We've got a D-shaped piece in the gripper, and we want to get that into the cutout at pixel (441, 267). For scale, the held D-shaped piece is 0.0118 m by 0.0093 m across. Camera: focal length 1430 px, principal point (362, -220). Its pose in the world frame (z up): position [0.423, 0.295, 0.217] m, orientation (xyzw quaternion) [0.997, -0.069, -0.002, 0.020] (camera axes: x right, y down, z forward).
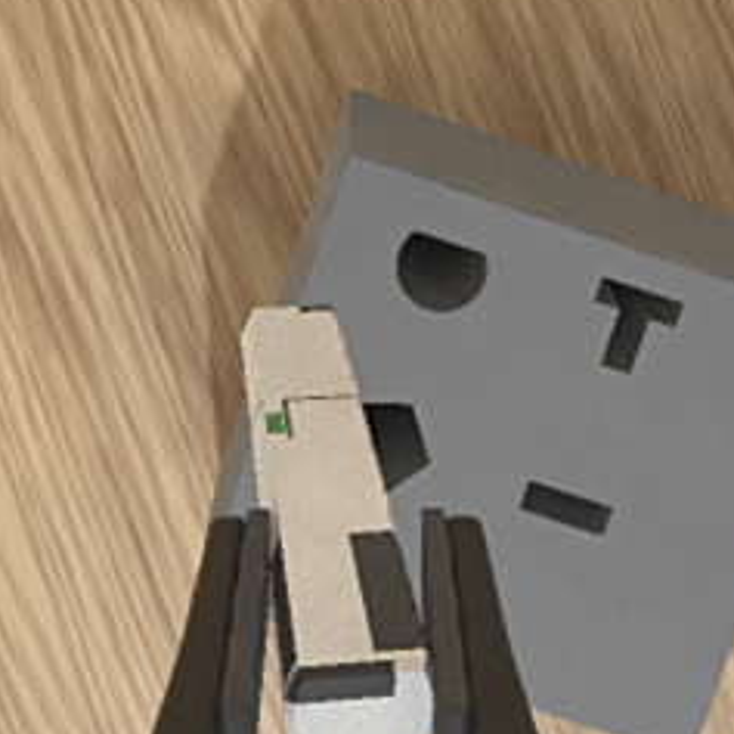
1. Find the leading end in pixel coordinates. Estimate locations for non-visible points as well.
(289, 332)

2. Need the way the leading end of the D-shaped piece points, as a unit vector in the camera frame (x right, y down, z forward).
[-0.13, -0.03, 0.99]

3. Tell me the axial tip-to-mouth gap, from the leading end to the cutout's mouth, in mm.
14.5

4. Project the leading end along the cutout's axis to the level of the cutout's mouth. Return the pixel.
(295, 285)

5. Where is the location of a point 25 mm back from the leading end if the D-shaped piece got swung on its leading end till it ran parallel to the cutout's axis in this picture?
(277, 434)

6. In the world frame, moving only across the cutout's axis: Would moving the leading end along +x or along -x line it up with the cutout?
+x

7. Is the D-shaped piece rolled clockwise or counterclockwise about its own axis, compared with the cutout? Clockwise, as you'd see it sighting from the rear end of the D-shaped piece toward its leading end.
counterclockwise

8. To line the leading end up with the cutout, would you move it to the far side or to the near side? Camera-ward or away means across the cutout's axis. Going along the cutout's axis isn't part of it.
near side

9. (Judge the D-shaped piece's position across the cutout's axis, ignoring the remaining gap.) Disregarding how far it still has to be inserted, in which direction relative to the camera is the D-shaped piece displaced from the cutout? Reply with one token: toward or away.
away

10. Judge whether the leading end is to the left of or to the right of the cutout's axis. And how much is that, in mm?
19.3 mm left

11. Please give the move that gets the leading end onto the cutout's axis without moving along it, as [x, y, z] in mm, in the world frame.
[19.4, -0.2, 0.0]

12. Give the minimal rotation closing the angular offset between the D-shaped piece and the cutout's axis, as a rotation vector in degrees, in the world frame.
[-1, -8, 0]
